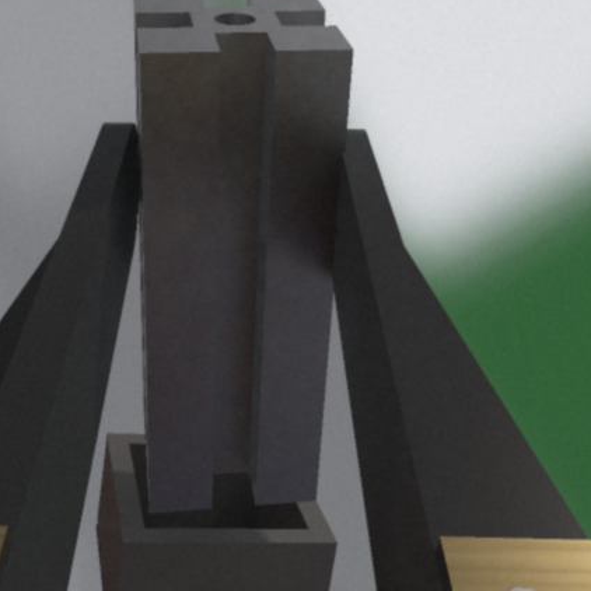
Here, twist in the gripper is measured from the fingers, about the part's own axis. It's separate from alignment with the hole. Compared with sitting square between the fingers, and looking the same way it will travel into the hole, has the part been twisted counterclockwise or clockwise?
counterclockwise

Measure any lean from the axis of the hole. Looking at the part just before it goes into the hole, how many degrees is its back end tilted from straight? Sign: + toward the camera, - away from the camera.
+15°

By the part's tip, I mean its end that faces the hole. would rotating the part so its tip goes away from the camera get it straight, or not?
no

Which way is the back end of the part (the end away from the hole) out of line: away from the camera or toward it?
Toward it

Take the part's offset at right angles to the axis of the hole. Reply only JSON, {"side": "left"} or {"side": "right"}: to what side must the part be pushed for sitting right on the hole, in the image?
{"side": "left"}

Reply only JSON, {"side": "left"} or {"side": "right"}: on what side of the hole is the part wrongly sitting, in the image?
{"side": "right"}

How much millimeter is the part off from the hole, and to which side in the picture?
1.1 mm to the right

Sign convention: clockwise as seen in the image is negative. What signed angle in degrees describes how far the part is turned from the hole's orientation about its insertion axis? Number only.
-3

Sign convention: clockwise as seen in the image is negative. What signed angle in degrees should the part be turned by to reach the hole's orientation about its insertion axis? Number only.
3

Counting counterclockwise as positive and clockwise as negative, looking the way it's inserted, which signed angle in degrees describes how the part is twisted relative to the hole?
-3°

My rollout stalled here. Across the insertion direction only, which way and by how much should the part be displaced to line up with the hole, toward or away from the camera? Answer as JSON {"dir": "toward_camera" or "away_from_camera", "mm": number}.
{"dir": "away_from_camera", "mm": 5.9}

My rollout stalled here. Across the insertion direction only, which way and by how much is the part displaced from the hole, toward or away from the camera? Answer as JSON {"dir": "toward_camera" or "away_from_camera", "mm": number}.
{"dir": "toward_camera", "mm": 5.9}

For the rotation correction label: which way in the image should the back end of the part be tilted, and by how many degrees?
Right, 5°

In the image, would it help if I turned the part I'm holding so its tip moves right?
No

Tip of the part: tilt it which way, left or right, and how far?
5° to the left
